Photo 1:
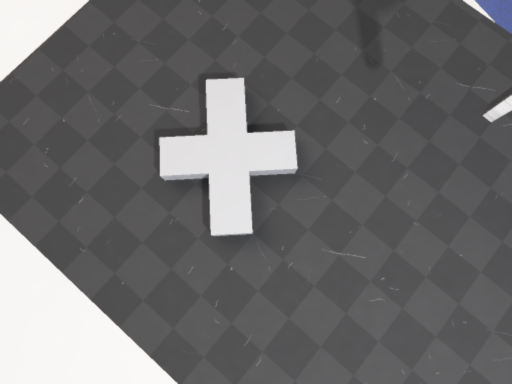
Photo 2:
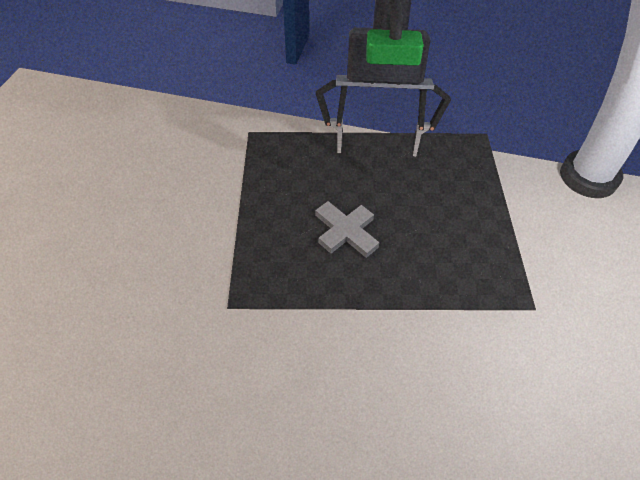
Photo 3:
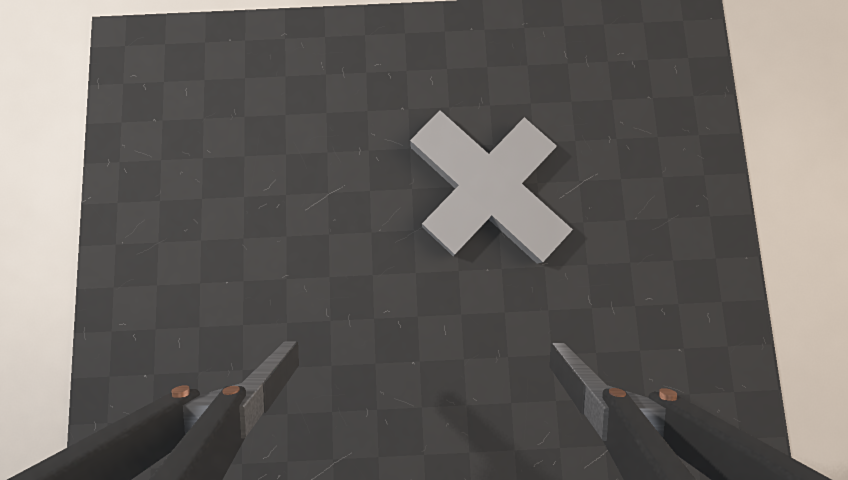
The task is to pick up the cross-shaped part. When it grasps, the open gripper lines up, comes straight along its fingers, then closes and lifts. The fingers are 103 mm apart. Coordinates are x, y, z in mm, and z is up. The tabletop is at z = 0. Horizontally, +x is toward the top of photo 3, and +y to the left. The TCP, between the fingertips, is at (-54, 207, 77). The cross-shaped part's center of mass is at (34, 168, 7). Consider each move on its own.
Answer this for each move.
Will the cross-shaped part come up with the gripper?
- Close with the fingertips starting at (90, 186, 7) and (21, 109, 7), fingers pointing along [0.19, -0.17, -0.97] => Yes.
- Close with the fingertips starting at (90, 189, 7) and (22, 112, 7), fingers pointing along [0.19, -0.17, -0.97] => Yes.
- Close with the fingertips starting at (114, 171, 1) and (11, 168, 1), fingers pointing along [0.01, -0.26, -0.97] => No.
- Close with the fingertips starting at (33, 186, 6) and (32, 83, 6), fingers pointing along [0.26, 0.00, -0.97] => No.
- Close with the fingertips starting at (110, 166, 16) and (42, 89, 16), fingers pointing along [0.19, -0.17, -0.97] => No.
